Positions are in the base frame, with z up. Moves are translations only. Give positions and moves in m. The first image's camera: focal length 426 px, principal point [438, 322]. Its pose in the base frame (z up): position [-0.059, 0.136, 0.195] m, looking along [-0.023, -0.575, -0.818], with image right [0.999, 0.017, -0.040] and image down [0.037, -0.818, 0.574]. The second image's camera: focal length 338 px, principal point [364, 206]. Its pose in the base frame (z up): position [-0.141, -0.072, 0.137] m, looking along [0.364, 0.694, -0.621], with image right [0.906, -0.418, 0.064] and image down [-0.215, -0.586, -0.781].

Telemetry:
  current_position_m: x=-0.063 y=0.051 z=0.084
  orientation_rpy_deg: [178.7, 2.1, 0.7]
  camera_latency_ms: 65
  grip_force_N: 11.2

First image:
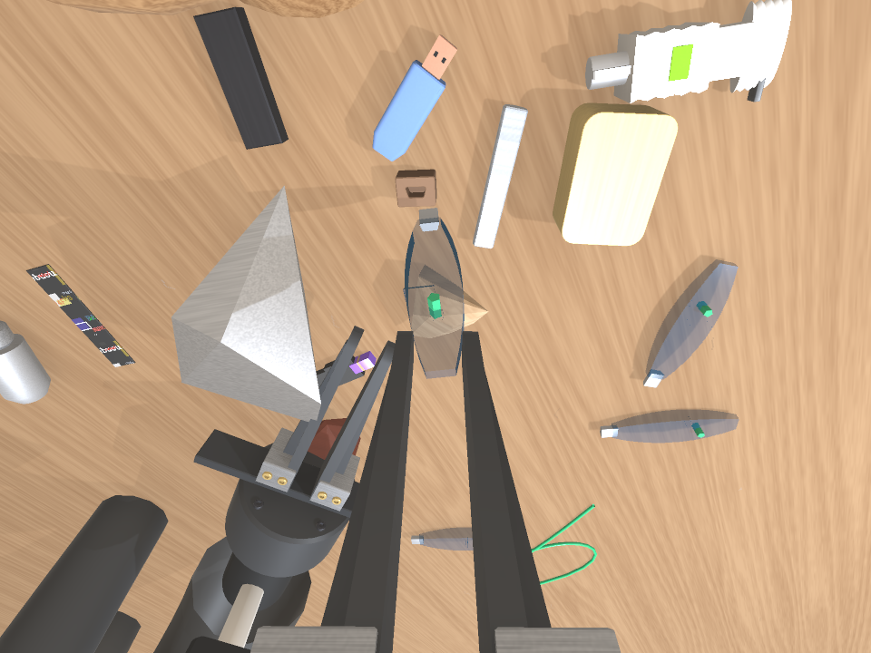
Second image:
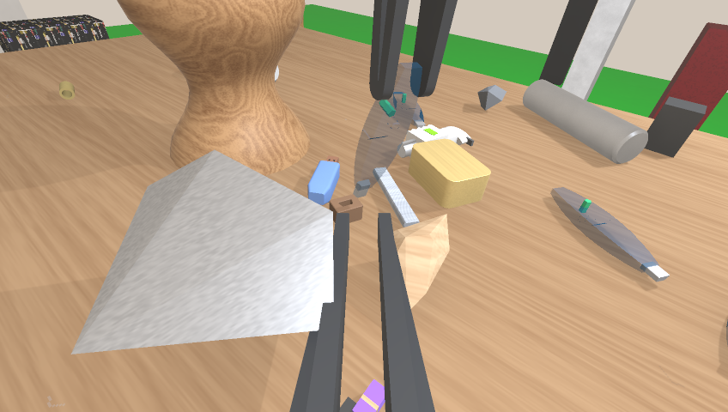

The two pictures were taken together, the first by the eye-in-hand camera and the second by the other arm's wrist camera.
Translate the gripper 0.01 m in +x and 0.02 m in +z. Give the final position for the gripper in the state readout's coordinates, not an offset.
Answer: x=-0.053 y=0.051 z=0.104
